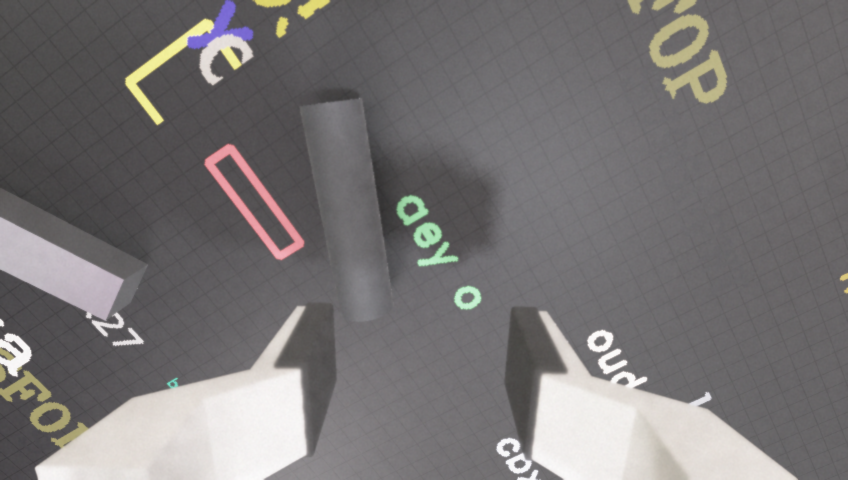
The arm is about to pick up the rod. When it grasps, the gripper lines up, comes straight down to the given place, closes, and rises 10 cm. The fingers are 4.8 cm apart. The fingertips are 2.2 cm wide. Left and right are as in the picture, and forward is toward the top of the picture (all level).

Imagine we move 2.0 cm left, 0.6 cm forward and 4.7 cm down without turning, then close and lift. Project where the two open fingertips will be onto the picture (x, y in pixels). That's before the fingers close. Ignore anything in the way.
(305, 260) and (433, 263)

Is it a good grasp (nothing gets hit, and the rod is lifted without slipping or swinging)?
No.
